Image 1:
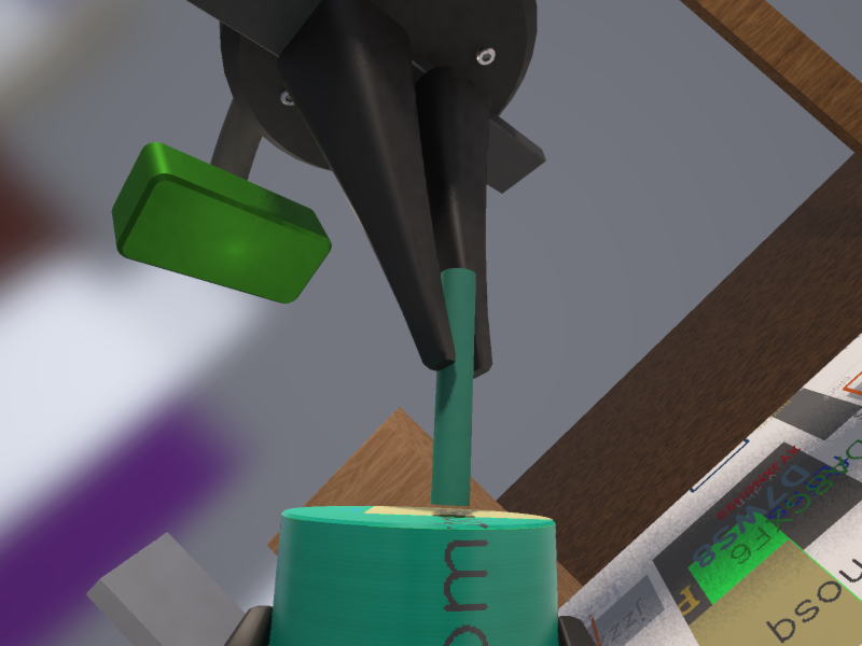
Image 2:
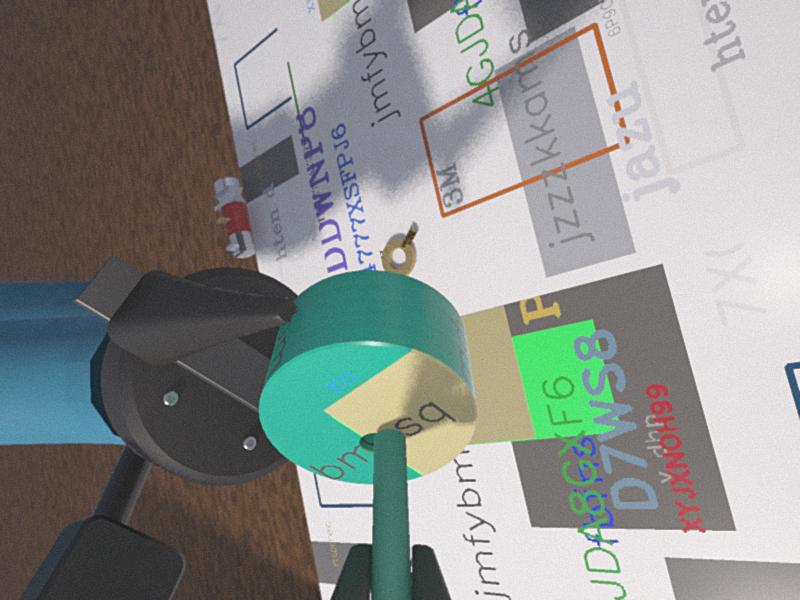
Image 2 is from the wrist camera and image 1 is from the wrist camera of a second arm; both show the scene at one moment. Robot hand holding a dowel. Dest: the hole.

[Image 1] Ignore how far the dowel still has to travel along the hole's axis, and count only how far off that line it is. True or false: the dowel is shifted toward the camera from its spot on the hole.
False
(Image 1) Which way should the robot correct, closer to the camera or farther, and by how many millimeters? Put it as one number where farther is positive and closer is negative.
-5 mm
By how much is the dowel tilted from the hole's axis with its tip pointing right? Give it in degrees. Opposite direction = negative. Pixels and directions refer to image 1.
-1
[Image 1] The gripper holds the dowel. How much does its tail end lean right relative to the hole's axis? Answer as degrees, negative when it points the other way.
1
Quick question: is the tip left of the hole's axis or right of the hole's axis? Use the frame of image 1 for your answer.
Left
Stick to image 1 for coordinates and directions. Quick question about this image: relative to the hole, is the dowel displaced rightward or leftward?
It's displaced leftward.
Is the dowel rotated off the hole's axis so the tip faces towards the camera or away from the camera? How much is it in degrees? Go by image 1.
Towards, 1 degree
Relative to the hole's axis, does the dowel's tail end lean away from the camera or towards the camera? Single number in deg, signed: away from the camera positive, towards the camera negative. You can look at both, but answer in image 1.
1
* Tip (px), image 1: (450, 505)
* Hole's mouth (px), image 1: (453, 516)
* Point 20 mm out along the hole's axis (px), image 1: (455, 402)
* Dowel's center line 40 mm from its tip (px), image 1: (457, 300)
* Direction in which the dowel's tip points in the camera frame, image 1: [-0.05, 0.96, -0.27]
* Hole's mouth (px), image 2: (375, 443)
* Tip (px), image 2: (389, 439)
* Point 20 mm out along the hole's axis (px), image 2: (371, 524)
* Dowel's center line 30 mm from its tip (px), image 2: (391, 574)
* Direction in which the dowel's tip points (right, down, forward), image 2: [-0.01, -0.62, 0.78]
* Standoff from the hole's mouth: 2 mm
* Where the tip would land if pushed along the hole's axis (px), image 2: (390, 433)
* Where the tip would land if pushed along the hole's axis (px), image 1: (450, 514)
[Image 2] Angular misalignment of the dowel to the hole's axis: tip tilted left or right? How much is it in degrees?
Left, 2 degrees
